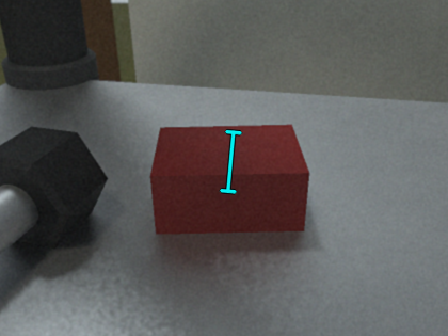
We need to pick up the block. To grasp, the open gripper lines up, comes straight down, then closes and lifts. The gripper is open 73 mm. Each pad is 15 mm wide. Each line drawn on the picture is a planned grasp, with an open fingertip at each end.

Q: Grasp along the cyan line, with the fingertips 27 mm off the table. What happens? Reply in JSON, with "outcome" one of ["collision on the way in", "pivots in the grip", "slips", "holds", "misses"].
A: {"outcome": "holds"}
